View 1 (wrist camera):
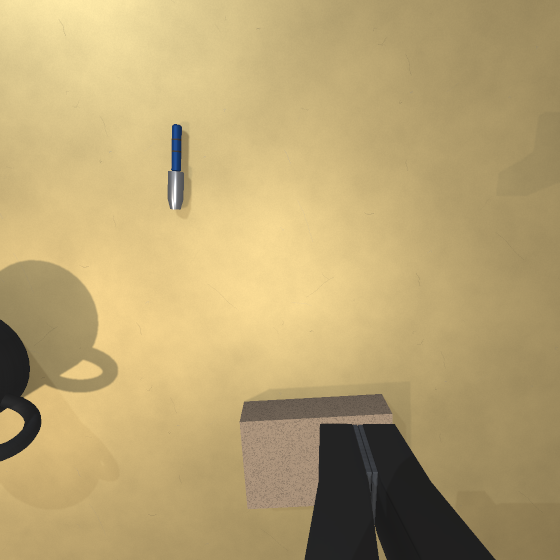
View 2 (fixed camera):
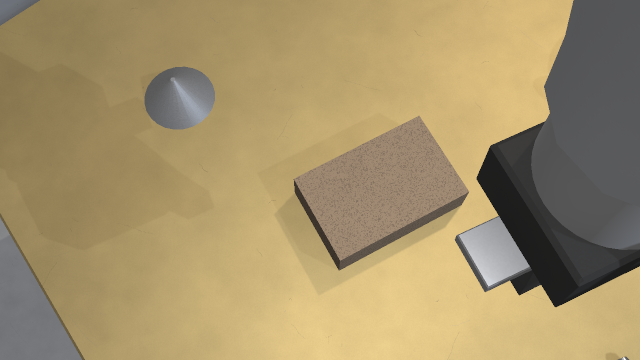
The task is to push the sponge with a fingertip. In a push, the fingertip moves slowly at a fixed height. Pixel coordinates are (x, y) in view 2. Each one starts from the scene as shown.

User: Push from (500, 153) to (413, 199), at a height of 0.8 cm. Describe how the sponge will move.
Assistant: It slides, and turns clockwise by about 10° (seen from above).

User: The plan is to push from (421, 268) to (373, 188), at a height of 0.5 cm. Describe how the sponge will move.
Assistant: It slides along with almost no turn.

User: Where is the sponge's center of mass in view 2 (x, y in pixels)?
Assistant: (379, 192)
